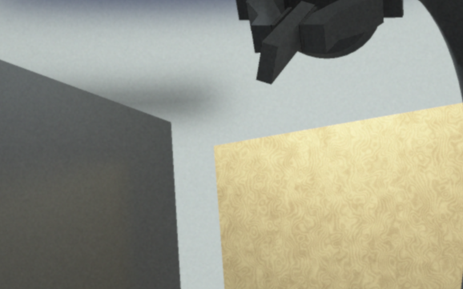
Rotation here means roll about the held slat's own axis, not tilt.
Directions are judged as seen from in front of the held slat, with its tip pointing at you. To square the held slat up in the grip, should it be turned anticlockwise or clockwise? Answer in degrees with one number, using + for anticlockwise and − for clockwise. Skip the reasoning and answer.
+18
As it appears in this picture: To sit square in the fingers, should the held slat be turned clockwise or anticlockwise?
anticlockwise
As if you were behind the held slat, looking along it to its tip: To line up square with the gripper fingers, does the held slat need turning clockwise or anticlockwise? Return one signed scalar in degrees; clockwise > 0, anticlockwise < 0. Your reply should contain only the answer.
+18
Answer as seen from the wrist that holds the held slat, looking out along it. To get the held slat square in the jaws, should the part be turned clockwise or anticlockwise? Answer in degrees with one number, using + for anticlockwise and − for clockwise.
-18
